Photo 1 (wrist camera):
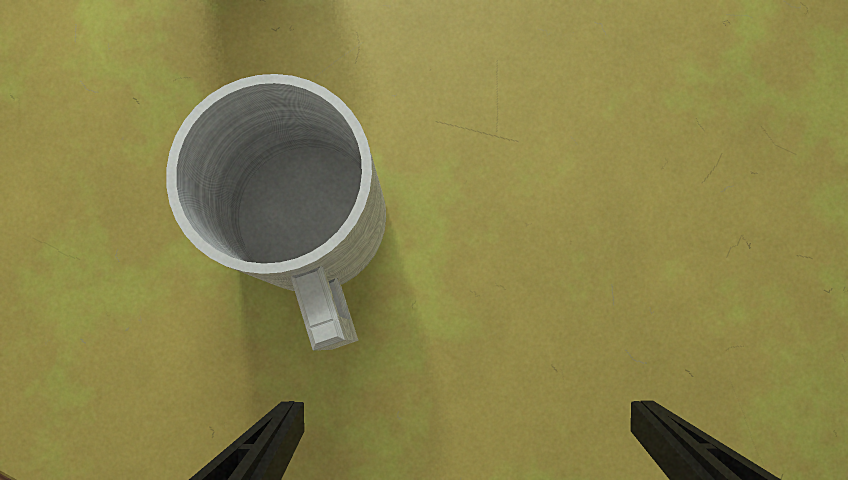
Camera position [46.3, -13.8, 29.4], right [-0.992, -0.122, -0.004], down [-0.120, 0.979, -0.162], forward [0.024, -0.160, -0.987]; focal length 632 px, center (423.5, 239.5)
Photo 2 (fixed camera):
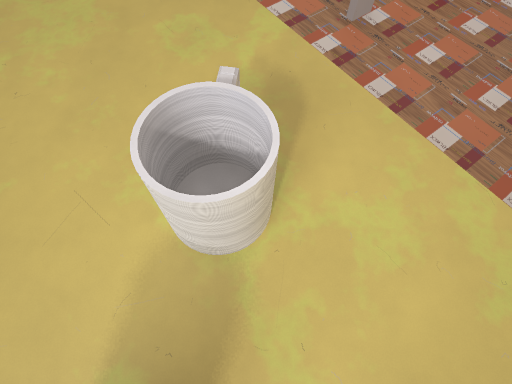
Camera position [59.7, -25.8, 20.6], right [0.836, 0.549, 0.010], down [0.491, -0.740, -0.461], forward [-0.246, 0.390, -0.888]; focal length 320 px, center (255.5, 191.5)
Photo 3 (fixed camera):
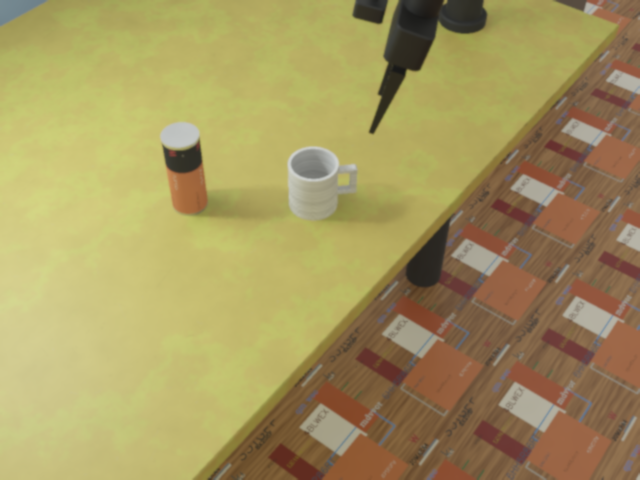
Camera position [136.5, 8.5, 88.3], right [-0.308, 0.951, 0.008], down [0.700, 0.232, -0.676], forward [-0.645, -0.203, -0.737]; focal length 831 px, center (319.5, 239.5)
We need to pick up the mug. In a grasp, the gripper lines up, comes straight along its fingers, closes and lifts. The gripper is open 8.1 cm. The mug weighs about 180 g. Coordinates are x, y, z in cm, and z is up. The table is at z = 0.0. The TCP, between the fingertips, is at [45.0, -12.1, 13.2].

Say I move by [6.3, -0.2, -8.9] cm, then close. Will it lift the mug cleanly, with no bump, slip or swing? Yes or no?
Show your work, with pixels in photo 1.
Open fingertips: [190, 364] and [397, 363]
Their height above the table: 4.3 cm
Way in: clear.
Between the pads: nothing. They close 0.2 cm to the side of it.
Answer: No

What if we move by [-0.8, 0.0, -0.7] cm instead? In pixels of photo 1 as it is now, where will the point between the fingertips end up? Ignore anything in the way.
[494, 416]

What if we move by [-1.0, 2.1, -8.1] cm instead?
[473, 453]

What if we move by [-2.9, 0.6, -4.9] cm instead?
[545, 430]

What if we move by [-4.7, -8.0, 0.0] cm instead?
[674, 132]

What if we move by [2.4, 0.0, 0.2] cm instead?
[372, 404]

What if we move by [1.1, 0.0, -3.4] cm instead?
[425, 398]

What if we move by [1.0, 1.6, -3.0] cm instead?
[419, 456]
